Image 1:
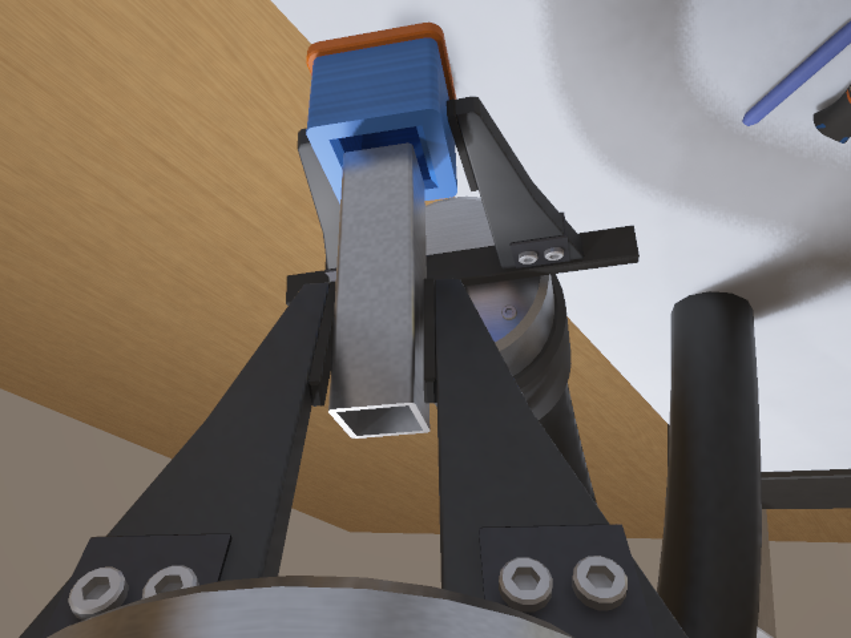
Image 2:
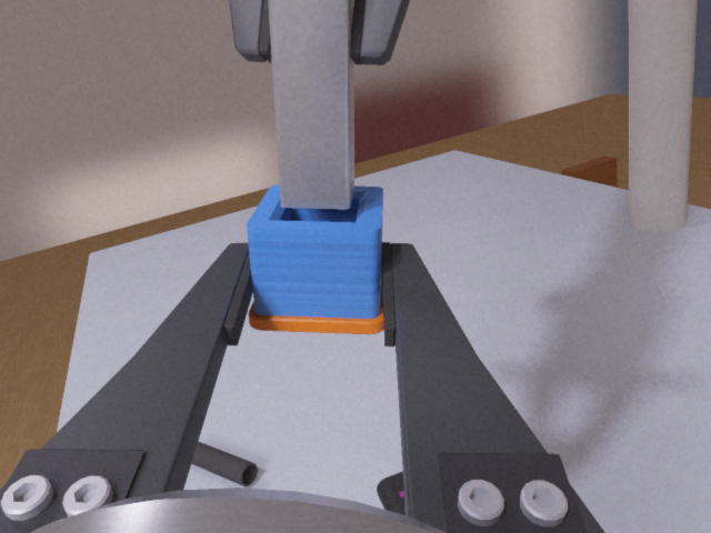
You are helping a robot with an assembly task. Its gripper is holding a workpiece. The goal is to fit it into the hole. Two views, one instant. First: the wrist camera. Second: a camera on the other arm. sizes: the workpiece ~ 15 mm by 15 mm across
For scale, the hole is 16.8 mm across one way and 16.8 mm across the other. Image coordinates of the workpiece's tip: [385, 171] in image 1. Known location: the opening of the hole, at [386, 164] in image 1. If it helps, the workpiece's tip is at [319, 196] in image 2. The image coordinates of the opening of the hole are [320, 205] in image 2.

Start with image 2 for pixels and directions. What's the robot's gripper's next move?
It's lined up and straight, so guide it straight in.
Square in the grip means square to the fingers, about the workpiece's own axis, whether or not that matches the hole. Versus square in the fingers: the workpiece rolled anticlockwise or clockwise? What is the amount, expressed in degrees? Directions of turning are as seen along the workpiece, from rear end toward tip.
anticlockwise, 9 deg
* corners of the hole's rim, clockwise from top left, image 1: [337, 143], [416, 131], [431, 184], [359, 194]
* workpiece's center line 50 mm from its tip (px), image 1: [381, 382]
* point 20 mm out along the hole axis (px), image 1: [385, 239]
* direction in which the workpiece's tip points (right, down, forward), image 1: [-0.02, -0.87, 0.49]
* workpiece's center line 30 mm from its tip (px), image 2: [315, 54]
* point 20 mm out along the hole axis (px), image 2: [317, 115]
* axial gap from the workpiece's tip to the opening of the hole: 1.9 mm
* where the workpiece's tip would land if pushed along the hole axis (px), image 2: [319, 205]
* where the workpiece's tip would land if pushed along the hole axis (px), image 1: [385, 164]
